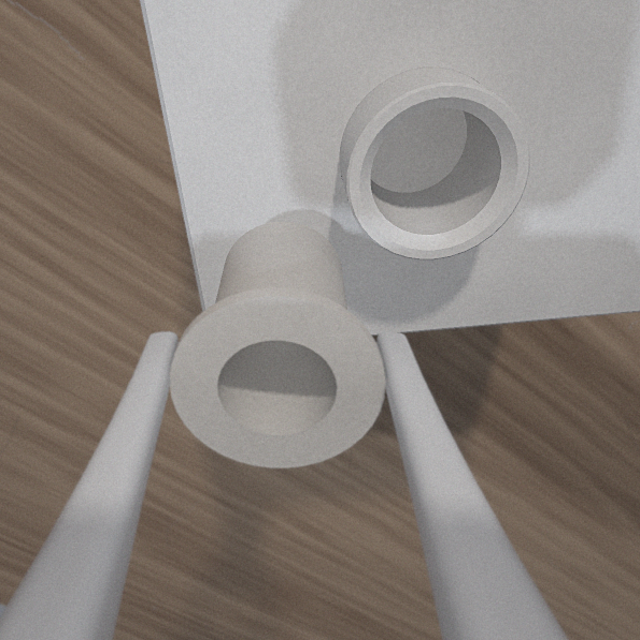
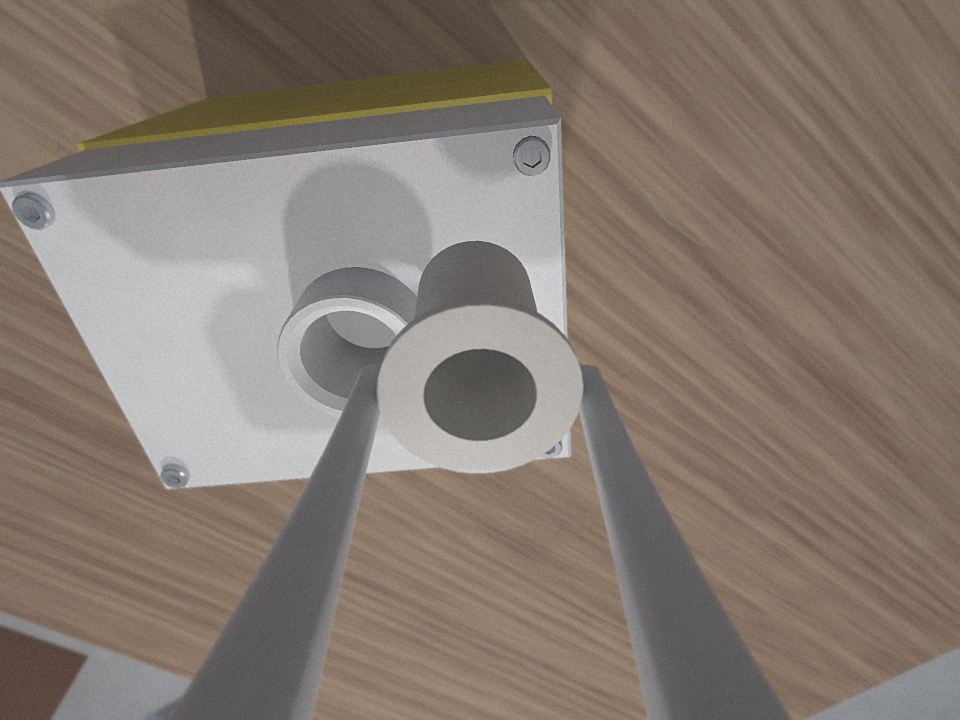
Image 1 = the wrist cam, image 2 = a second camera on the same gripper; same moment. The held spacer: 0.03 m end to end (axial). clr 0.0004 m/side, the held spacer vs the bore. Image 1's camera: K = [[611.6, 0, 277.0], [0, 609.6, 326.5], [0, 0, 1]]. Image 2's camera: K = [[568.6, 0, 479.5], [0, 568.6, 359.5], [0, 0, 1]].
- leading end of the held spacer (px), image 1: [282, 277]
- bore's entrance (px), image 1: [438, 178]
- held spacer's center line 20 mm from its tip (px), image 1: [279, 344]
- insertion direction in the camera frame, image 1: [0.00, -0.53, 0.85]
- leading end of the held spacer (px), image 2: [474, 294]
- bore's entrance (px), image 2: [350, 362]
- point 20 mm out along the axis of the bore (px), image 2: [327, 428]
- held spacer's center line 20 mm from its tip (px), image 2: [478, 355]
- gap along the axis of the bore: 2.7 mm
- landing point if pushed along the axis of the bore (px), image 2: [474, 287]
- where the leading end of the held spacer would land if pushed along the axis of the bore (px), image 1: [282, 269]
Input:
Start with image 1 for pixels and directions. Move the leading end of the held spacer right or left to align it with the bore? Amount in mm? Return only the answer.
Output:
27.7 mm right
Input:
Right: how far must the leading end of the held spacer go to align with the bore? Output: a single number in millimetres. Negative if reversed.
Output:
27.7
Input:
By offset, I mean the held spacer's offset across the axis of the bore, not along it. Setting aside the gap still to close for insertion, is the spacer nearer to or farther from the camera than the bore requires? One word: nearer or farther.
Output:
farther
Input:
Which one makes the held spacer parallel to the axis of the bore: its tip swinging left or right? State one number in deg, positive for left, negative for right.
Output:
2
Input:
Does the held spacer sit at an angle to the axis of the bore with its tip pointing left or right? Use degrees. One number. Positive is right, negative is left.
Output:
2
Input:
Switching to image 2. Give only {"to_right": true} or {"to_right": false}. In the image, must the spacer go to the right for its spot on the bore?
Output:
{"to_right": false}
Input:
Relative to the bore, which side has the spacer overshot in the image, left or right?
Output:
Right
